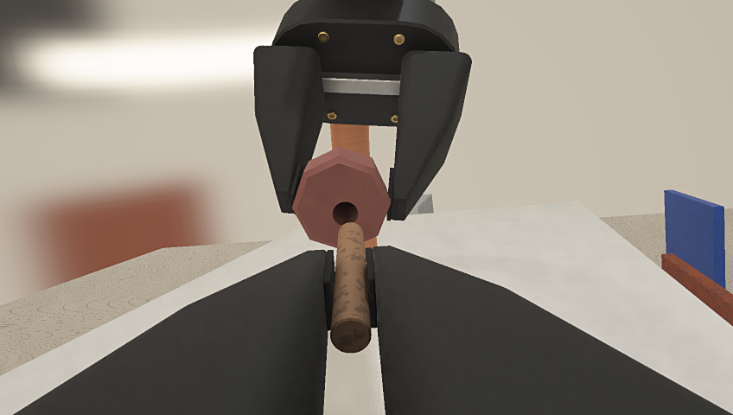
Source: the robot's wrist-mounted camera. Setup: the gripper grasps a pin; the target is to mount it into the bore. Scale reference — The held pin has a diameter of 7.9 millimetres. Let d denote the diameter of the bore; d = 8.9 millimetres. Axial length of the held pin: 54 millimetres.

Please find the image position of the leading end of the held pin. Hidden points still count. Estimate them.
(350, 233)
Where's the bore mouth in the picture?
(345, 214)
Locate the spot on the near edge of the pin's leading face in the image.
(351, 222)
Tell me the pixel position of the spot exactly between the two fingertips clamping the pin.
(350, 270)
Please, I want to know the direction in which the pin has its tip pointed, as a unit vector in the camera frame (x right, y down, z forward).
[-0.04, -0.30, 0.95]
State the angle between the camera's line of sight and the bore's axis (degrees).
18.5°
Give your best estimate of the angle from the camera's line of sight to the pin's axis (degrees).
21.2°
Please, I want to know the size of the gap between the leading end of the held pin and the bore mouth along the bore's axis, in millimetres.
14.3 mm
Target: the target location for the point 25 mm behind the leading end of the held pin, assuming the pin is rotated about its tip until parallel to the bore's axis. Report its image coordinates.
(350, 269)
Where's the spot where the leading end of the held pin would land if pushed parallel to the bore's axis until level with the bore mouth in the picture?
(350, 218)
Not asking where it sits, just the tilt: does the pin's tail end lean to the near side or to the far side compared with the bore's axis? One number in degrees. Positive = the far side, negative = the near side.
0.0
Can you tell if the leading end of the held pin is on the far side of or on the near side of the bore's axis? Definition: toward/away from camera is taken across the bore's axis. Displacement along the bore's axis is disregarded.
far side
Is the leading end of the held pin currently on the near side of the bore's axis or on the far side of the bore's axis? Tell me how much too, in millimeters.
far side, 1.7 mm
